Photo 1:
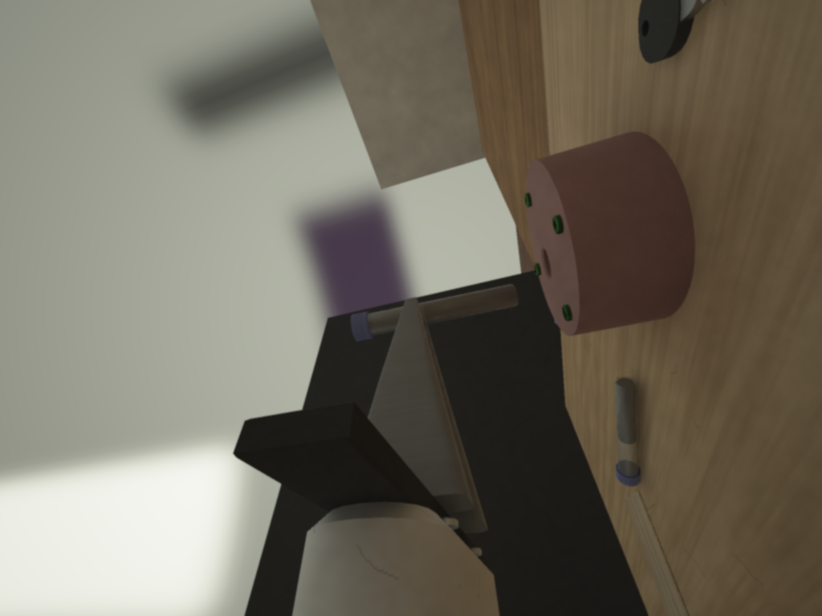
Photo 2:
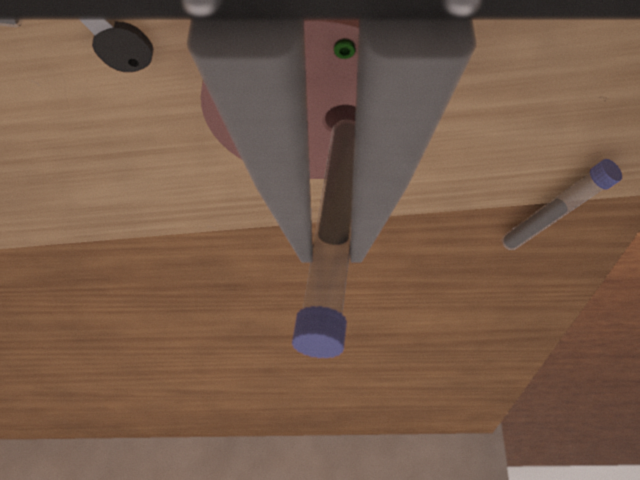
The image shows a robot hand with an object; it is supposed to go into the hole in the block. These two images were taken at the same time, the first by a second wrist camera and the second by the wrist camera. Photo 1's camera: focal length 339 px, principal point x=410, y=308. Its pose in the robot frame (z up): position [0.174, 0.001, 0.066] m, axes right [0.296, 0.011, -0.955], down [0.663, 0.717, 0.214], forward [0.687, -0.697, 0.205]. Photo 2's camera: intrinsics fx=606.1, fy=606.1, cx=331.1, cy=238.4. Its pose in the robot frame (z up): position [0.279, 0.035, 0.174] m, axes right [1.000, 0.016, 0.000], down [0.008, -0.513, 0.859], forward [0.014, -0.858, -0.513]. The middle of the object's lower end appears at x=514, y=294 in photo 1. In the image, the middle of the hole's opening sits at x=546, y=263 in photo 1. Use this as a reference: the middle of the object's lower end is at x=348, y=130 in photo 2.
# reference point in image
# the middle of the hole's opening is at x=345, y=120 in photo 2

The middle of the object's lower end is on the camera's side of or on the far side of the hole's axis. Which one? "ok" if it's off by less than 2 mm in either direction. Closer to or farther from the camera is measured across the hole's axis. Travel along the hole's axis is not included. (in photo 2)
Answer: Camera's side
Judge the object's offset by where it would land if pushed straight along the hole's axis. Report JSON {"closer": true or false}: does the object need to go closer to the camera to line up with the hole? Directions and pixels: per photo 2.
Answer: {"closer": false}
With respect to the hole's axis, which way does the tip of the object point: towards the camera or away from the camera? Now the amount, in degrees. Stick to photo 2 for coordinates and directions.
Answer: Away, 5.8°
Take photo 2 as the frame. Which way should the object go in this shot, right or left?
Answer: It should go left.
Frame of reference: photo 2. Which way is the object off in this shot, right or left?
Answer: It's off to the right.
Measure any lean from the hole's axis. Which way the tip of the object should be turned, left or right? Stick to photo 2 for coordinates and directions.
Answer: It should be turned to the left.
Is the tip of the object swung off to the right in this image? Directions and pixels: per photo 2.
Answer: Yes.
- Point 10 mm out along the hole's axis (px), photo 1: x=523, y=268
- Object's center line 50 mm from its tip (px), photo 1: x=403, y=317
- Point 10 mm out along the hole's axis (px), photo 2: x=345, y=143
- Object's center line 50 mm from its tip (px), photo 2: x=329, y=266
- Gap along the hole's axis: 17.3 mm
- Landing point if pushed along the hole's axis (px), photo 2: x=347, y=88
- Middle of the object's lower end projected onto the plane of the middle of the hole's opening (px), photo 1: x=556, y=285
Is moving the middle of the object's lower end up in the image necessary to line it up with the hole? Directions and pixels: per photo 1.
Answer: Yes
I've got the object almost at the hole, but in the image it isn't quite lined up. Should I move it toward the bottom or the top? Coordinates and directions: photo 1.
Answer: top
